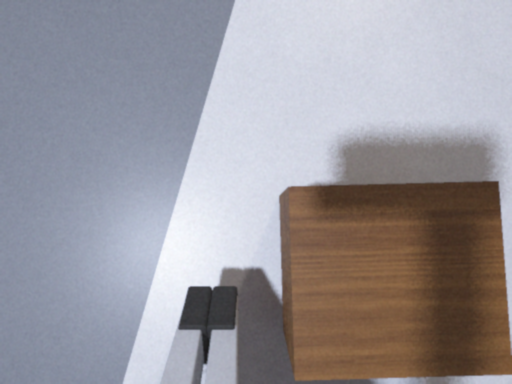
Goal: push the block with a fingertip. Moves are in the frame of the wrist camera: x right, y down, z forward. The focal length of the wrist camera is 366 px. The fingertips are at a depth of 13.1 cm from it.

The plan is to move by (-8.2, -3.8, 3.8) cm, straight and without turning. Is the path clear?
No.

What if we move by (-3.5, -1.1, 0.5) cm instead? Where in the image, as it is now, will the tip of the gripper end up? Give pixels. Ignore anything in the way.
(121, 271)

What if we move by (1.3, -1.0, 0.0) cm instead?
(249, 275)

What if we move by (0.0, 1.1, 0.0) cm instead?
(213, 334)

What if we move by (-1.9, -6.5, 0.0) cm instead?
(161, 124)

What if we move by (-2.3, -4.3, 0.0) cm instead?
(149, 183)

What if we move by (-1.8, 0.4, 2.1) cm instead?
(177, 298)
